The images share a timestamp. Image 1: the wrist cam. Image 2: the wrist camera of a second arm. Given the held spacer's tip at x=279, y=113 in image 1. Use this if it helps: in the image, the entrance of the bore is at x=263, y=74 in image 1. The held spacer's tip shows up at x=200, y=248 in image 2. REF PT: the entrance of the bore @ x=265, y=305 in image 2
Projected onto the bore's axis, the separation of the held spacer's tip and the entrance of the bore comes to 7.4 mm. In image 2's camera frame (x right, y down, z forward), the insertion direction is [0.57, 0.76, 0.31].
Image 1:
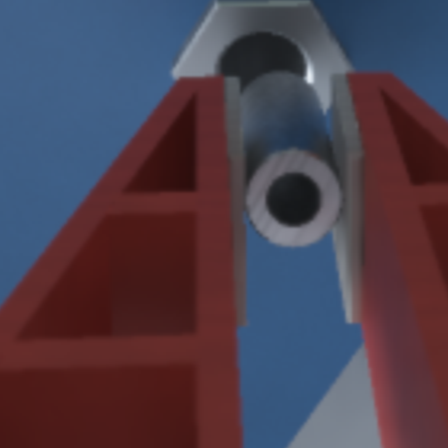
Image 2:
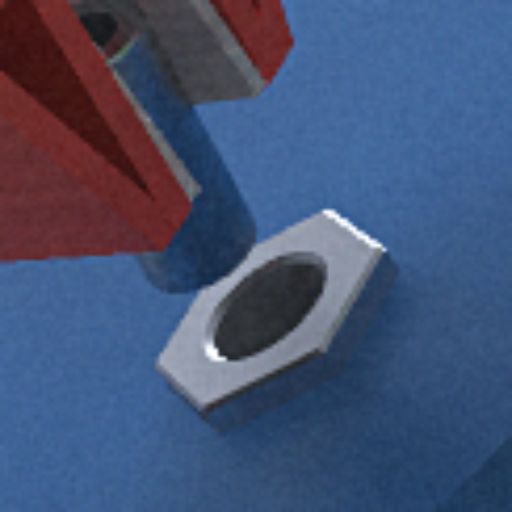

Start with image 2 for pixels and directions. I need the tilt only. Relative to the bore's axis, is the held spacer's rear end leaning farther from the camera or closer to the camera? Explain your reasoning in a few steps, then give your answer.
If it were straight, the held spacer would be seen about 63° from end-on
It's seen about 53° from end-on
Its rear end leans 63 - 53 = 10° closer to the camera, so its tip points farther from the camera
Answer: Closer
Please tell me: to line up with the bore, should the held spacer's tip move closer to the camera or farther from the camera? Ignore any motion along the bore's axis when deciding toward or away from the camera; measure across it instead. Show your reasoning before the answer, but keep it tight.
Image 2: tip at x=200, y=248, bore at x=265, y=305
Image 1: tip at x=279, y=113, bore at x=263, y=74
Let g be the gap along the axis, d the offset away from image 2's camera, and s the offset to the right in image 2
s ≈ -1.1 mm
In image 2 it looks 6.2 mm out along the axis: 0.88 g + 0.48 d = 6.2
In image 1 it looks 1.3 mm across the axis (right is positive): -0.66 d - 0.75 s = 1.3
Solving: g = 7.4 mm, d = -0.7 mm
Answer: Farther
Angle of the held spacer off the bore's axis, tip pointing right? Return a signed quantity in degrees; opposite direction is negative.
-8
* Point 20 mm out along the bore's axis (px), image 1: x=274, y=189
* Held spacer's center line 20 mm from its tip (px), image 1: x=293, y=195
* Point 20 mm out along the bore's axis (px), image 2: x=111, y=111
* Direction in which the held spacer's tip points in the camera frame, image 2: [0.40, 0.79, 0.46]
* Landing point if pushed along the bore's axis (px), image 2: x=256, y=319
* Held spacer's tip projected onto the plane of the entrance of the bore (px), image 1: x=275, y=74
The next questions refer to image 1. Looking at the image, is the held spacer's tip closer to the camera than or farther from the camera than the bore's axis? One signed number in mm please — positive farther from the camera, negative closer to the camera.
0.2
